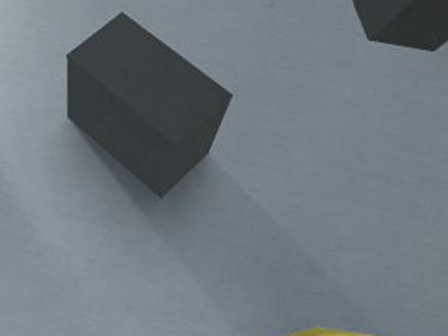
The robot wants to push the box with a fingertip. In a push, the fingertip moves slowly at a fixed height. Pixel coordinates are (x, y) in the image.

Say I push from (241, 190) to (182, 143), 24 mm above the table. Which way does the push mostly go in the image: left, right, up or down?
left

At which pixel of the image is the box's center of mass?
(141, 107)

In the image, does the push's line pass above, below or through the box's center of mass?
Through it

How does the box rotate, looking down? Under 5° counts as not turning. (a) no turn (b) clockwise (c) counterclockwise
a
